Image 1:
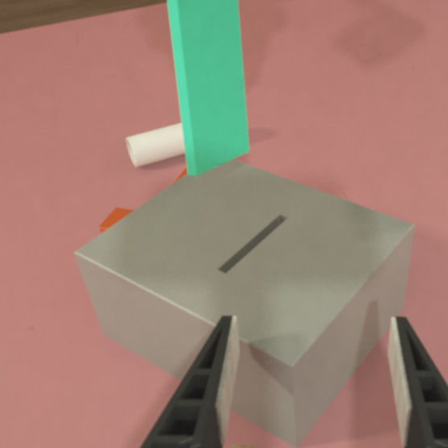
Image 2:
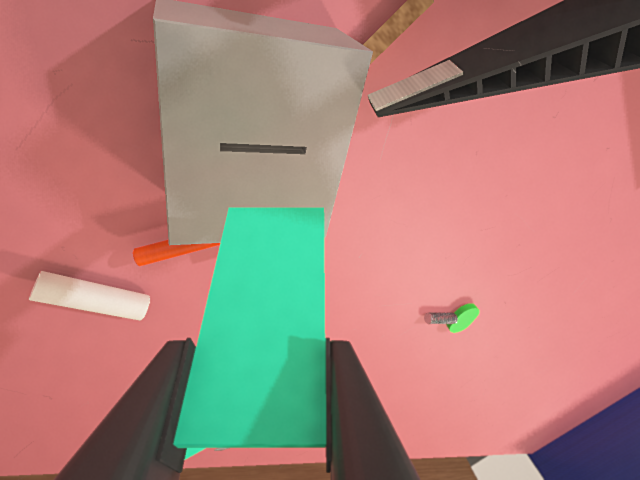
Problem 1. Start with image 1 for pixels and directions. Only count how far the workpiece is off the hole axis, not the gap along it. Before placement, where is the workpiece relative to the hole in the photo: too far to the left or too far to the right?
It's too far to the left.
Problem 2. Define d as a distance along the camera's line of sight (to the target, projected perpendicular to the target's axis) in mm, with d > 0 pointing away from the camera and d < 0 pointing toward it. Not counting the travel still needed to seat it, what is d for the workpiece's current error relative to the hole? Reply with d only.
6.4
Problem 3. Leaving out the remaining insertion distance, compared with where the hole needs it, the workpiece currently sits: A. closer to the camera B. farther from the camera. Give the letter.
B
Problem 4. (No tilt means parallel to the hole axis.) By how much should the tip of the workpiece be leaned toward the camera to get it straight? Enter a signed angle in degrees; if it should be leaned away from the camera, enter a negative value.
-19°
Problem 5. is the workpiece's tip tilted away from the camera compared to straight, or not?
no
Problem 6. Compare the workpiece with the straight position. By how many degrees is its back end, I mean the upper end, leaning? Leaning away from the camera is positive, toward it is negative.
+19°
